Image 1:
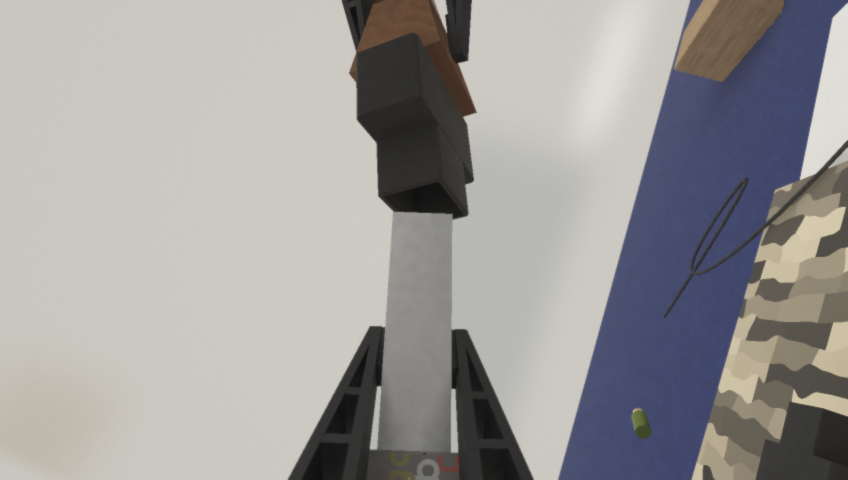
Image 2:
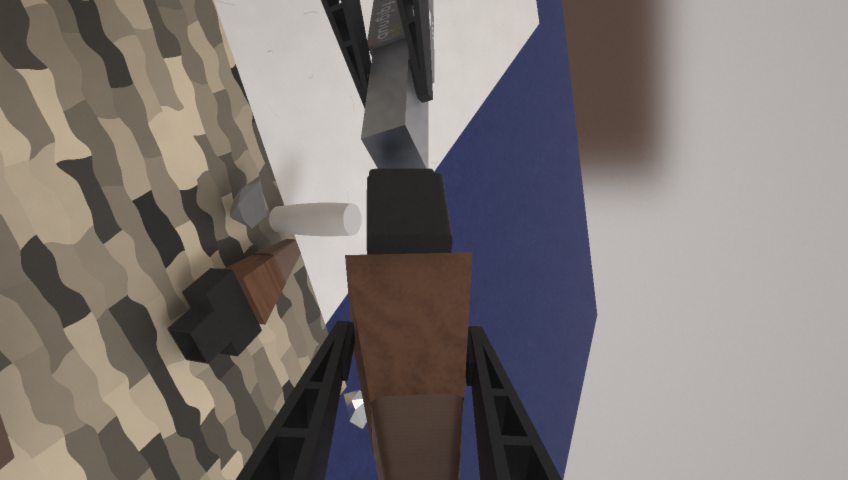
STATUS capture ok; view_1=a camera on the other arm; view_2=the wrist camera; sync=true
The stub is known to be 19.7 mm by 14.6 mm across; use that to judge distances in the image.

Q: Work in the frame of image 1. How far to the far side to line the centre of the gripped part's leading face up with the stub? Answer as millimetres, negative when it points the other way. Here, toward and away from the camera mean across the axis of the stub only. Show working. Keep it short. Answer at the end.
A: Image 1: leading end at (425, 206), stub at (421, 232)
Image 2: leading end at (401, 200), stub at (395, 156)
Let g be the gap along the axis, d the offset away from image 1's camera, and s the offset to the right in image 1
s ≈ 0.7 mm
In image 1 it looks 7.4 mm out along the axis: 0.88 g - 0.48 d = 7.4
In image 2 it looks 13.2 mm out along the axis: 0.63 g + 0.7 d + 0.34 s = 13.2
Solving: g = 12.4 mm, d = 7.3 mm
=> -7.3
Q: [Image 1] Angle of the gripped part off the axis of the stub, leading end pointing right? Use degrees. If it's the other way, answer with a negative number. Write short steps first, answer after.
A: Leading end at (425, 206)
50 mm back along its center line: (415, 72)
If it were straight, that would be at (429, 76)
The difference has a component of 14.7 px left
At about 3.05 px/mm, that's 14.7 / 3.05 = 4.8 mm
Its rear end leans asin(4.8 / 50) = 6° that way, so its leading end points right
=> 6
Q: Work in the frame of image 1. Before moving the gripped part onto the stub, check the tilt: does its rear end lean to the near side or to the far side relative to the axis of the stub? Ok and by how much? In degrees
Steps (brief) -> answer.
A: Leading end at (425, 206)
50 mm back along its center line: (415, 72)
If it were straight, that would be at (429, 76)
The difference has a component of 4.1 px to the near side
At about 2.26 px/mm, that's 4.1 / 2.26 = 1.8 mm
Its rear end leans asin(1.8 / 50) = 2° that way, so its leading end points to the far side
=> 2 degrees to the near side
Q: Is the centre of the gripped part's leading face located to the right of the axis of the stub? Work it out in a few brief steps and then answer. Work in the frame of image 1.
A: Leading end at (425, 206), stub at (421, 232)
Gap along the axis ≈ 12.5 mm
Pushed straight on, it lands at (424, 245)
Its miss has a component of 2.6 px right
Scale that way ≈ 3.72 px/mm
Offset = 2.6 / 3.72 = 0.7 mm
=> yes
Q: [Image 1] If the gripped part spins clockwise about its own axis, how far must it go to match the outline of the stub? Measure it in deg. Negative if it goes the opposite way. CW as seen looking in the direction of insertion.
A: -23
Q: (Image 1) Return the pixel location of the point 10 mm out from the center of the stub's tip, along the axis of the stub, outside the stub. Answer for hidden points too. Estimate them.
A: (423, 199)
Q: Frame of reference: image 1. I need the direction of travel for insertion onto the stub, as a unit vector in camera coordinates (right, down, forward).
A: [-0.03, 0.88, -0.47]
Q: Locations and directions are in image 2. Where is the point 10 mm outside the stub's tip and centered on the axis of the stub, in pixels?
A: (394, 177)
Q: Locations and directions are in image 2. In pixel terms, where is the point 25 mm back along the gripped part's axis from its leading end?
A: (404, 257)
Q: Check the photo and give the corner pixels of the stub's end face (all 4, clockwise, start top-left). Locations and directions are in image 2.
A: (360, 138), (405, 124), (428, 172), (386, 184)
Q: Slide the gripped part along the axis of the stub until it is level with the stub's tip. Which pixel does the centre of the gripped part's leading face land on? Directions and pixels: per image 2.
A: (402, 173)
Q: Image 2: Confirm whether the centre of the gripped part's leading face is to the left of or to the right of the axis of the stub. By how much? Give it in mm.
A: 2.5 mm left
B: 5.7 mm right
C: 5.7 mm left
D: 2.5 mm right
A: D
